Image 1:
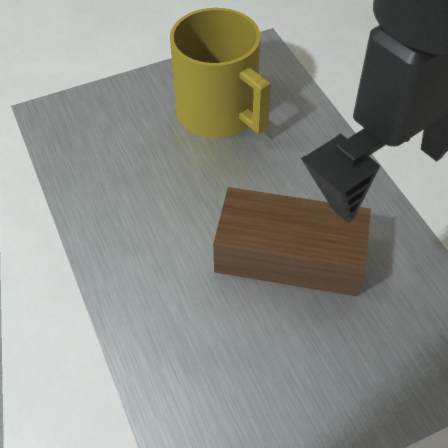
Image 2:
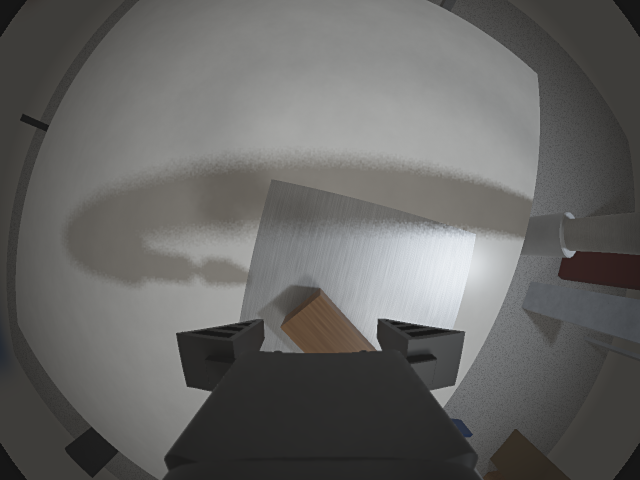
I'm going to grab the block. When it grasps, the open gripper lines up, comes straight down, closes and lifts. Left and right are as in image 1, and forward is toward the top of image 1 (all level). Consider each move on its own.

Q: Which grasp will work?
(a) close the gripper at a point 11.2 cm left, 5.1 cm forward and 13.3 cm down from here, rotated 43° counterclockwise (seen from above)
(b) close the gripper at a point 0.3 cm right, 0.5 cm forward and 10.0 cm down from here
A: (a)

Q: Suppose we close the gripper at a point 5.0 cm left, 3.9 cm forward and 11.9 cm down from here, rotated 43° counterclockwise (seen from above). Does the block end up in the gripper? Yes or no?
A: Yes

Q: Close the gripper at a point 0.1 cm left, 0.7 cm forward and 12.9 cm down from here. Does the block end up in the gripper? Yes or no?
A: No

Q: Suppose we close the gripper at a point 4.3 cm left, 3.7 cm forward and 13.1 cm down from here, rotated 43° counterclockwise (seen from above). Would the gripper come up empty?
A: No

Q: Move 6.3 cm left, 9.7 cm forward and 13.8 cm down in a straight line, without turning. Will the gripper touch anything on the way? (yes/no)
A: yes

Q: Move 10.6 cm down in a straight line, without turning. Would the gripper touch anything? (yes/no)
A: no

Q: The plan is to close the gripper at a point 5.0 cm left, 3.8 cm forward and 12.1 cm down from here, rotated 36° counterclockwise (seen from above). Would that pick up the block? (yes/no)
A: yes

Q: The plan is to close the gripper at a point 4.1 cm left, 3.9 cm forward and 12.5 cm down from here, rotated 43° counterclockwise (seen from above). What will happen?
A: It's held firmly, and lifts cleanly.

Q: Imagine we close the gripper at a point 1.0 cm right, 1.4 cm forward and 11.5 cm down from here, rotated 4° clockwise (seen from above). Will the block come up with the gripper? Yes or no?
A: No

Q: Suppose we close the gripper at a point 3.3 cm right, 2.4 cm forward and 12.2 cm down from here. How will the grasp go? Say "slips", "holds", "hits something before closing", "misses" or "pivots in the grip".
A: hits something before closing
